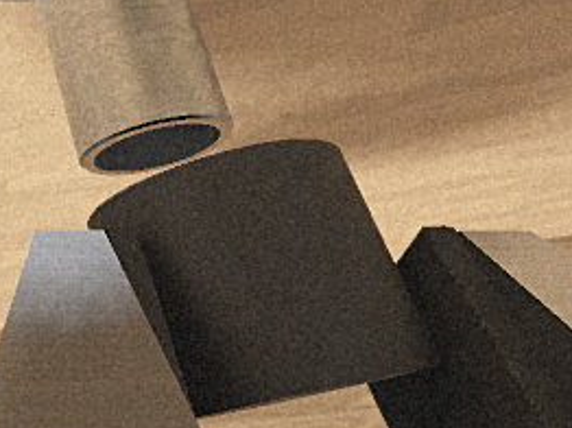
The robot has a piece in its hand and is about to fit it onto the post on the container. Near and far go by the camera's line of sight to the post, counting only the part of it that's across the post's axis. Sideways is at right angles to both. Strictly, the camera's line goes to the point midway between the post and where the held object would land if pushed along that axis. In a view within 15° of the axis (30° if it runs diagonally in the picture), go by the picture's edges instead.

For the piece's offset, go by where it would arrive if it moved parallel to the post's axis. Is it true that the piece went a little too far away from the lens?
No
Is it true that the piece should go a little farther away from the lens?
Yes
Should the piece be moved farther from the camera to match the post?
Yes
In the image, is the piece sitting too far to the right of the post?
Yes
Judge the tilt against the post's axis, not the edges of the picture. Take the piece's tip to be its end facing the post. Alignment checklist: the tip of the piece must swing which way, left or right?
right
